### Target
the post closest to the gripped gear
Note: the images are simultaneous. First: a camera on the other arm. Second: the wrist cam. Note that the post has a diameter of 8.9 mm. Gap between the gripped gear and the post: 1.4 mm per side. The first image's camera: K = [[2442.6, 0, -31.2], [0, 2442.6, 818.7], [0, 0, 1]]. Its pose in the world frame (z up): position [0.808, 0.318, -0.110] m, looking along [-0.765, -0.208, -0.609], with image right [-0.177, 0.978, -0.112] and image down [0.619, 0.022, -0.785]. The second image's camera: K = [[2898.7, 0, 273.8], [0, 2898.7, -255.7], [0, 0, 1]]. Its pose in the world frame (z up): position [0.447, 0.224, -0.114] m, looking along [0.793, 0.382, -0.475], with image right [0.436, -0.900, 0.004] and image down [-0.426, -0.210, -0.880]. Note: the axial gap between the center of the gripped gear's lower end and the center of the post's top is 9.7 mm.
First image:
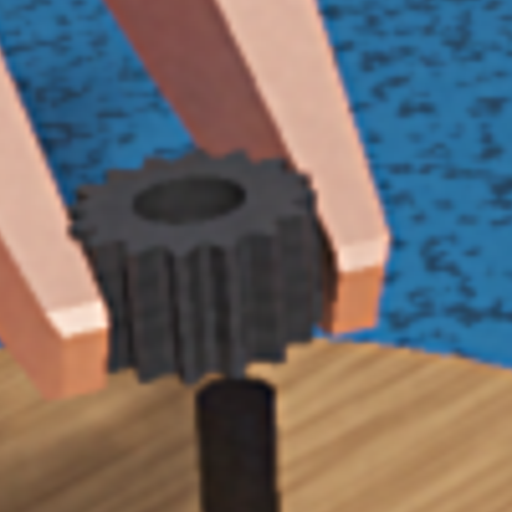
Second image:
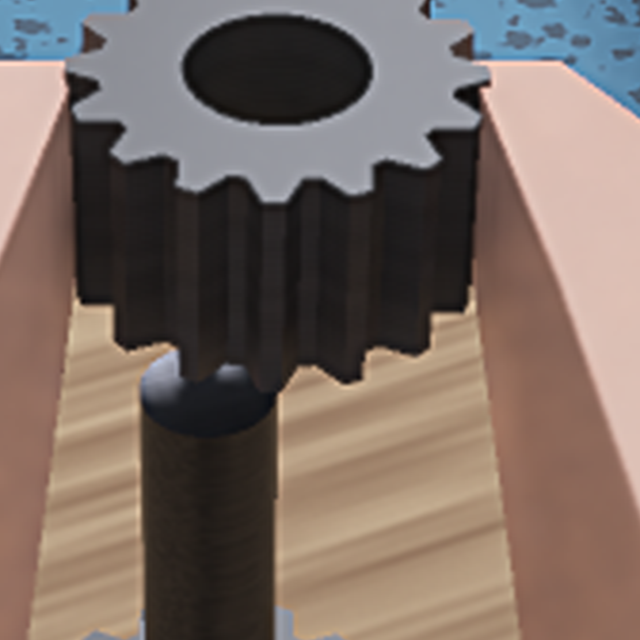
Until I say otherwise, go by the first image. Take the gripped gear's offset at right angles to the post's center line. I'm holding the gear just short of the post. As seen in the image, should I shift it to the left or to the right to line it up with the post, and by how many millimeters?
To the right, 3.4 mm
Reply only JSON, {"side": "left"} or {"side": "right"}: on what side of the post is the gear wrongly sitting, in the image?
{"side": "left"}
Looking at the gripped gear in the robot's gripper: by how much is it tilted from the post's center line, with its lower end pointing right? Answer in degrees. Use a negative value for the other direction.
+1
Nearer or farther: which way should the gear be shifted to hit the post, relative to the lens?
Farther
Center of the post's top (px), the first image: [234, 394]
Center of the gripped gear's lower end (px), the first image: [198, 327]
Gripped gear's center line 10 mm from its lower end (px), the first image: [191, 237]
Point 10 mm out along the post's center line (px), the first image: [230, 309]
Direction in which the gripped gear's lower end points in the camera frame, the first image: [0.13, 0.79, 0.60]
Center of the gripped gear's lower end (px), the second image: [273, 252]
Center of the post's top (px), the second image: [208, 390]
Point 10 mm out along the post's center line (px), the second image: [207, 265]
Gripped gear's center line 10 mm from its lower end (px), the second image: [276, 123]
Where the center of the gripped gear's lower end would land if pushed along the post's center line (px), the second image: [273, 373]
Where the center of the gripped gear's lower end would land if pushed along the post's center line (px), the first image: [203, 409]
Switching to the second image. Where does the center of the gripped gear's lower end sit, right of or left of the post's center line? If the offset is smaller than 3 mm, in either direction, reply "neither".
Right
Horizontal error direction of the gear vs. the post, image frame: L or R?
R
